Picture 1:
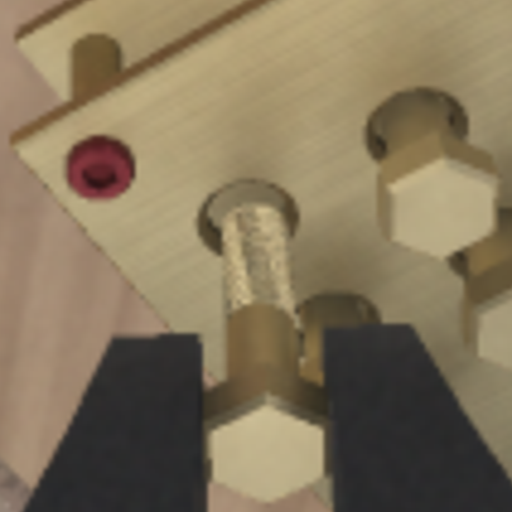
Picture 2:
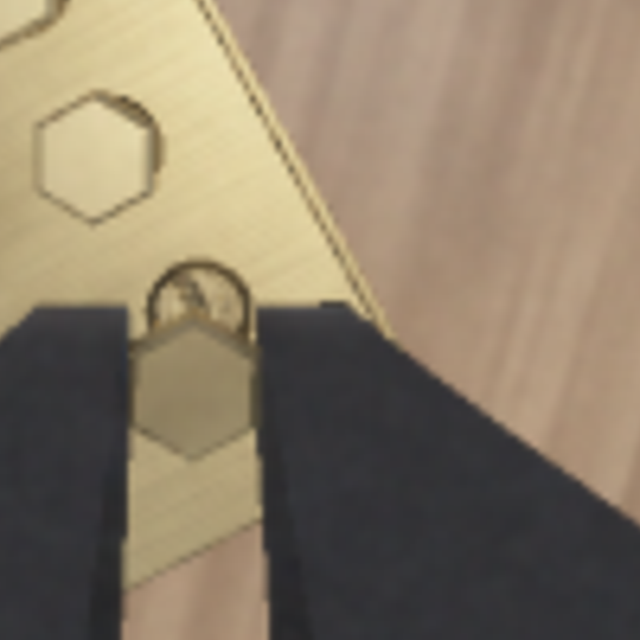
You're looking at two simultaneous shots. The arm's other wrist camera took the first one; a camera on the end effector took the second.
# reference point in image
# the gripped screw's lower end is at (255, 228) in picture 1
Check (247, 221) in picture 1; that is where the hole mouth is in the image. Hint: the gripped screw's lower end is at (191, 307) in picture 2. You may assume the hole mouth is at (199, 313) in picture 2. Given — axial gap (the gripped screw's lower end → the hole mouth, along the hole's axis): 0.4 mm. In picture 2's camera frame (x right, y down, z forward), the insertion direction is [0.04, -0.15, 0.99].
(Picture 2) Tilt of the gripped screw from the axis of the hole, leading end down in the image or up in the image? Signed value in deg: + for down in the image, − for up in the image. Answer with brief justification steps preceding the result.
Leading end at (191, 307)
20 mm back along its center line: (192, 363)
If it were straight, that would be at (173, 345)
The difference has a component of 18.5 px down in the image
At about 13.16 px/mm, that's 18.5 / 13.16 = 1.4 mm
Its tail end leans asin(1.4 / 20) = 4° that way, so its leading end points up in the image
Answer: -4
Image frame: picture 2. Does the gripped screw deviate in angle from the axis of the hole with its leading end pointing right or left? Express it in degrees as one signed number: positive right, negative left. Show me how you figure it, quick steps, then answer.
Leading end at (191, 307)
20 mm back along its center line: (192, 363)
If it were straight, that would be at (173, 345)
The difference has a component of 18.9 px right
At about 13.31 px/mm, that's 18.9 / 13.31 = 1.4 mm
Its tail end leans asin(1.4 / 20) = 4° that way, so its leading end points left
Answer: -4
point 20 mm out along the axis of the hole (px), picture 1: (272, 381)
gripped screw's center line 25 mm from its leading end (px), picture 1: (265, 421)
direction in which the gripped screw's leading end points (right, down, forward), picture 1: [-0.02, -0.46, 0.89]
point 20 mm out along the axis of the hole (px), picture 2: (182, 351)
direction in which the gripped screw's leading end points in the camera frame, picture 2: [-0.03, -0.22, 0.98]
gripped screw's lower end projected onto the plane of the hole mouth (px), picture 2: (192, 306)
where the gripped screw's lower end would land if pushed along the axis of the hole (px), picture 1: (255, 225)
